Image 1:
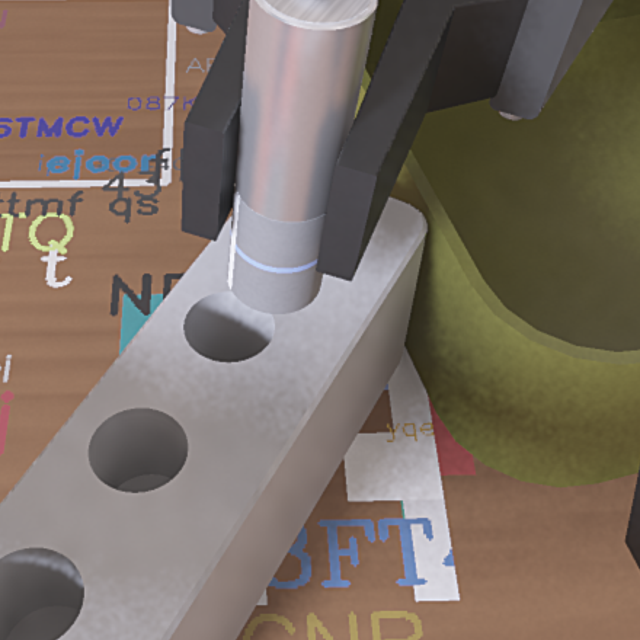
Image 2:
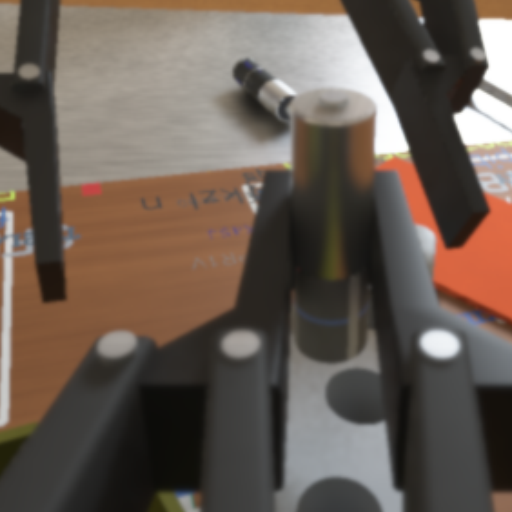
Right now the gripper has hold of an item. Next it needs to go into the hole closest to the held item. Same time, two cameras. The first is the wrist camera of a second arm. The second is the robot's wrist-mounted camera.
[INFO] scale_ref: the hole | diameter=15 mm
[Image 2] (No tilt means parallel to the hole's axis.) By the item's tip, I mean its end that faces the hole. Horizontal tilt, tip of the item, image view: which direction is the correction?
Left
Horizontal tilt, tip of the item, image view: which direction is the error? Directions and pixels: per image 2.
Right
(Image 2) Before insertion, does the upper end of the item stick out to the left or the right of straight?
left
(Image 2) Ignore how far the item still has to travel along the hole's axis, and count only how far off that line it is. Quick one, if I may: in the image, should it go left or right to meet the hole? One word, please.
right
